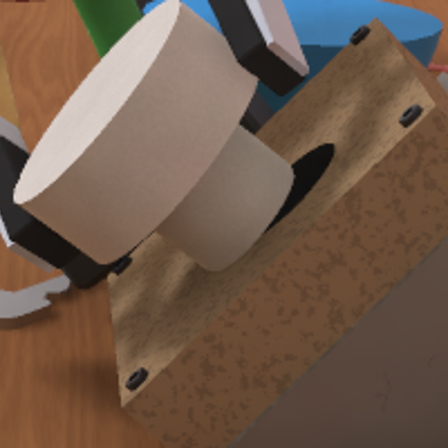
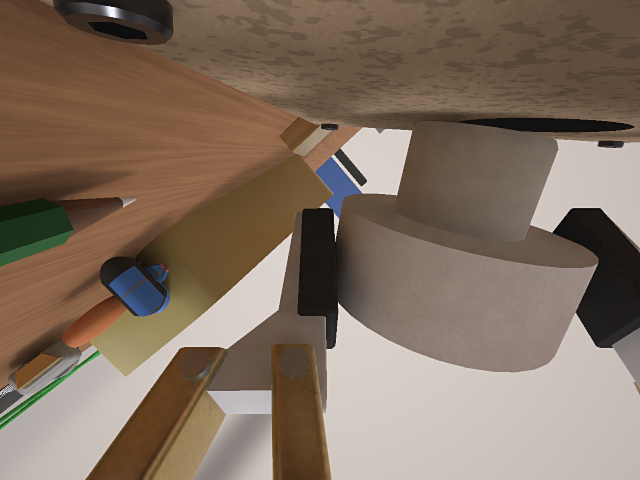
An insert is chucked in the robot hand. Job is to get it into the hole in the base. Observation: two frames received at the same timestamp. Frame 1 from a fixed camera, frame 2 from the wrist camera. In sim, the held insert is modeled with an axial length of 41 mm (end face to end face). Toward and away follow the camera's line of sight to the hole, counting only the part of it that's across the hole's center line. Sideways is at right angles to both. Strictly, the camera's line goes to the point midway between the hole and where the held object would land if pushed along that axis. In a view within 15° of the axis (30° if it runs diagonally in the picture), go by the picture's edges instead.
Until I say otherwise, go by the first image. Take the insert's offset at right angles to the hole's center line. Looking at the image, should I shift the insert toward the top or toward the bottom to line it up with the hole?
Shift it toward the top of the image.
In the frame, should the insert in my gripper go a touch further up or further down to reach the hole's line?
up
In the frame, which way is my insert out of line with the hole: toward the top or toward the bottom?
bottom
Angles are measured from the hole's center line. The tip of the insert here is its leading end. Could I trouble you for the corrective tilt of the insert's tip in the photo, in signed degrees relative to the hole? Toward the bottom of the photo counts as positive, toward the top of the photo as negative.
+5.5°
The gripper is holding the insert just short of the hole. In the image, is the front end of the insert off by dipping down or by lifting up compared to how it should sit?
up
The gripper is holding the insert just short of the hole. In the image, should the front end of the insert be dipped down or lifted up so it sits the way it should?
down
